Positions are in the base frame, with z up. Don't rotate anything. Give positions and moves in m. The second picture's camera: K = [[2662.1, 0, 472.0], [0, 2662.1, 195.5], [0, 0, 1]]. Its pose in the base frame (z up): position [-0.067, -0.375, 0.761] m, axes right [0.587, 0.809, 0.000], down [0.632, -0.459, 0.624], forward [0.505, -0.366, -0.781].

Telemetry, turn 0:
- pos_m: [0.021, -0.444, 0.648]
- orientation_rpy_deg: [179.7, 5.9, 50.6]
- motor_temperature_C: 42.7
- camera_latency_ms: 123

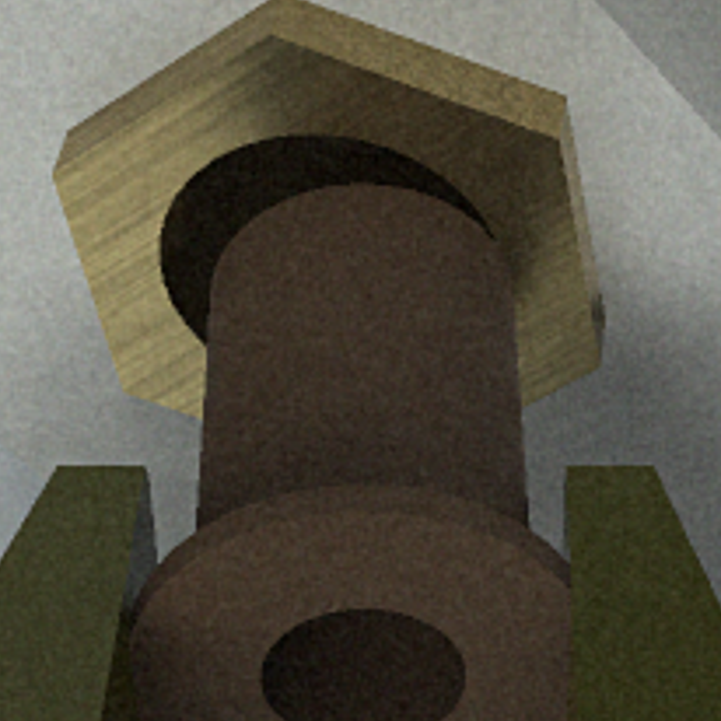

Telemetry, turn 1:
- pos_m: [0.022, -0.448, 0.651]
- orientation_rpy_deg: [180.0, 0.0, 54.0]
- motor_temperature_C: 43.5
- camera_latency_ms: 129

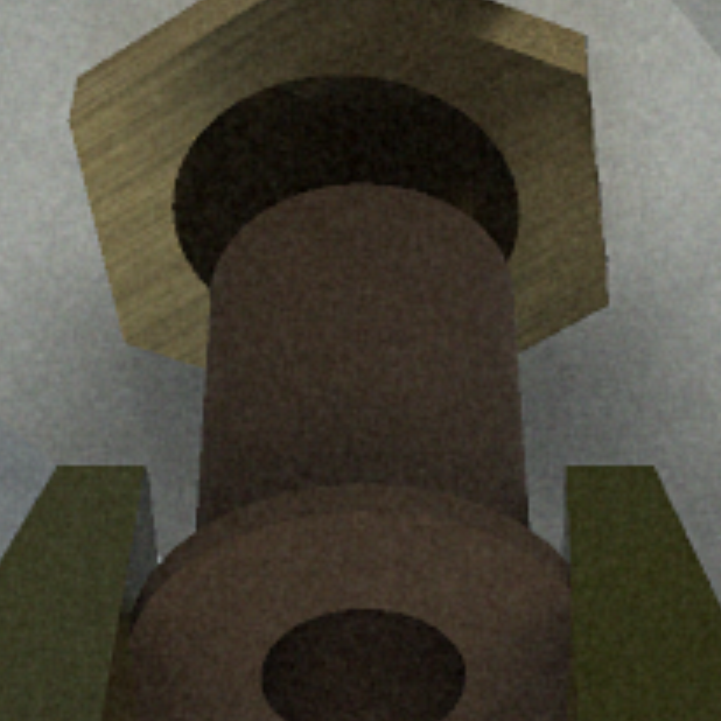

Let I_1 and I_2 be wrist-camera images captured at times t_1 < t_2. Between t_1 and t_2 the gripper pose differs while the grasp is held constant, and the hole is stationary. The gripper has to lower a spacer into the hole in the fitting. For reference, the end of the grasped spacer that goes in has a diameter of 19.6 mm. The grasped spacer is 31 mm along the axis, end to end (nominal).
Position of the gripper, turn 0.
[0.021, -0.444, 0.648]
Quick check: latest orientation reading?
[180.0, 0.0, 54.0]
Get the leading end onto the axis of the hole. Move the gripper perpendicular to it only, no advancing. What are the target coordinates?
[0.018, -0.447, 0.651]
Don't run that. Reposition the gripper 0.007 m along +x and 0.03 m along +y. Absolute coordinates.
[0.029, -0.418, 0.651]
